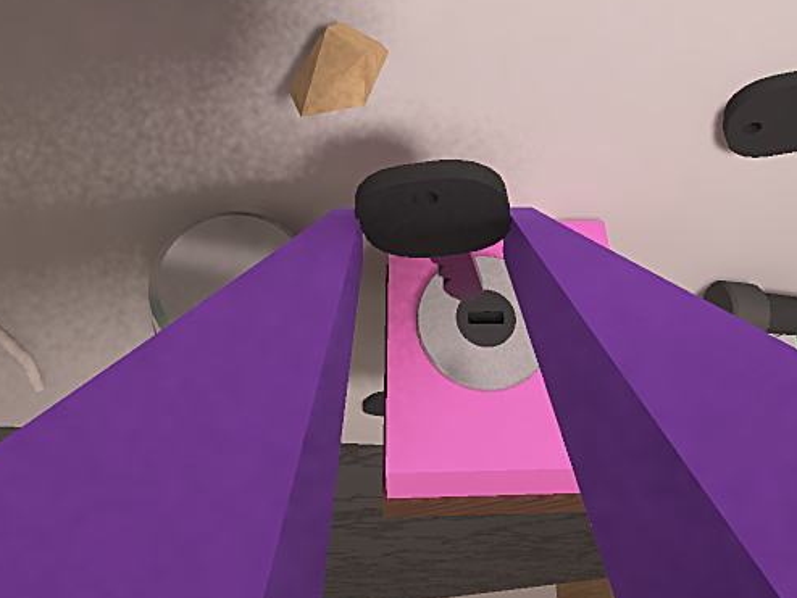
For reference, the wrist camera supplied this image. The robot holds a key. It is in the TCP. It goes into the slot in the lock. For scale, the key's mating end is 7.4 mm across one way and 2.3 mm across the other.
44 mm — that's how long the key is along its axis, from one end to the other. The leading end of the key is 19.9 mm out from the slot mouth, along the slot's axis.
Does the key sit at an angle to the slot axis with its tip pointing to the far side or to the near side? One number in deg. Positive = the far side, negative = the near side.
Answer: 3
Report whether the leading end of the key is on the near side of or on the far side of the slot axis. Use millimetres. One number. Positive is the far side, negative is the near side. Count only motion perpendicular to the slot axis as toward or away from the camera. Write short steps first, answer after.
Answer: Tip at (466, 295), slot at (485, 317)
Gap along the axis ≈ 19.9 mm
Pushed straight in, it lands at (459, 333)
Its miss has a component of 21.5 px to the near side
Scale that way ≈ 4.35 px/mm
Offset = 21.5 / 4.35 = 4.9 mm
Answer: -4.9
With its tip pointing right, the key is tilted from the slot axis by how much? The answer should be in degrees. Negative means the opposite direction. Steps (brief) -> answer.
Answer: Tip at (466, 295)
30 mm back along its center line: (437, 220)
If it were straight, that would be at (481, 217)
The difference has a component of 42.1 px left
At about 6.14 px/mm, that's 42.1 / 6.14 = 6.9 mm
Its back end leans asin(6.9 / 30) = 13° that way, so its tip points right
Answer: 13
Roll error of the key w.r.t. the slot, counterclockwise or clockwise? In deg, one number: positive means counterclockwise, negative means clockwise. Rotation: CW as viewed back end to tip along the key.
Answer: 0
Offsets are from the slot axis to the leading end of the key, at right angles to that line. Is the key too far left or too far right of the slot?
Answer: left
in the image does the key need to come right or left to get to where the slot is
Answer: right
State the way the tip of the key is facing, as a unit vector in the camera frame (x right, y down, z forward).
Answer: [0.19, 0.60, 0.78]
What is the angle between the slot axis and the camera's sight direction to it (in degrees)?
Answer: 23
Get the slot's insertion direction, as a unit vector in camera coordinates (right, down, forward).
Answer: [-0.05, 0.62, 0.79]
